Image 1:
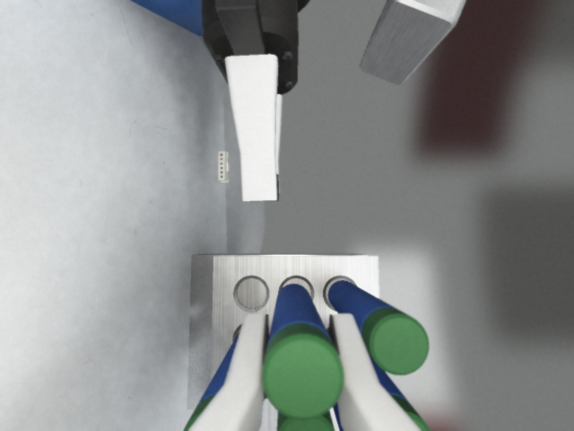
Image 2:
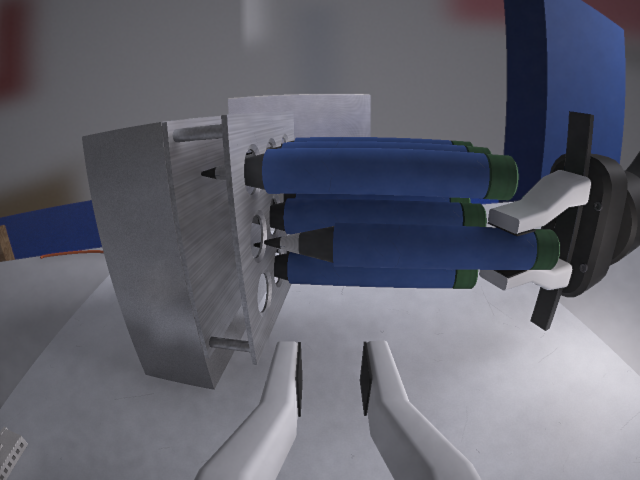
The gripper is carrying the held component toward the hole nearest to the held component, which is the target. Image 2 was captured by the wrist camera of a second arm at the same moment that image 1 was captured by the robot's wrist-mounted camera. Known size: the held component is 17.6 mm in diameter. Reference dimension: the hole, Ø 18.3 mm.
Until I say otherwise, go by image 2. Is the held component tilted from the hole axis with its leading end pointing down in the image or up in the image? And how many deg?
0°
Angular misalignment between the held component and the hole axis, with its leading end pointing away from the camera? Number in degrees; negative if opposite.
0
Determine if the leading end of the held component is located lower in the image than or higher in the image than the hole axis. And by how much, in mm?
Lower, 2.4 mm
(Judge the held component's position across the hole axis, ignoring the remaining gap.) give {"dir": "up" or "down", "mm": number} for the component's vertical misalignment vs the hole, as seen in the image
{"dir": "down", "mm": 2.4}
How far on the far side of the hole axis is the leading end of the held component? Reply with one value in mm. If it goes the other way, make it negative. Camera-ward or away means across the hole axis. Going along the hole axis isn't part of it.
-0.1
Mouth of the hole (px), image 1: [296, 293]
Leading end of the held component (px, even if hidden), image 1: [292, 292]
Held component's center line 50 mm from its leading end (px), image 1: [294, 308]
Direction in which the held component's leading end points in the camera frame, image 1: [0.00, 0.10, 1.00]
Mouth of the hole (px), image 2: [259, 236]
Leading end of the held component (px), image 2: [264, 242]
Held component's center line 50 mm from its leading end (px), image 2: [386, 245]
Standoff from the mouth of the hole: 2.5 mm
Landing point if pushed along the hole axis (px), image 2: [259, 242]
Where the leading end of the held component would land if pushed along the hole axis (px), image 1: [292, 292]
